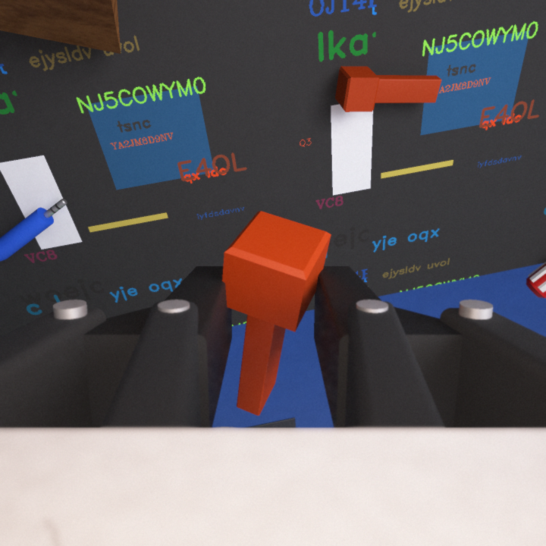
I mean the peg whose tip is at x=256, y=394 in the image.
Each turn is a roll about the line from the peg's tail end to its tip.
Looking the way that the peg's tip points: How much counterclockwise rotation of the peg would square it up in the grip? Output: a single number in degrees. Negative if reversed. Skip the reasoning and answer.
21
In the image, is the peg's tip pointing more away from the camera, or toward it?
Away
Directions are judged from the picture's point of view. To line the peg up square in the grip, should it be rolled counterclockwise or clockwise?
Counterclockwise
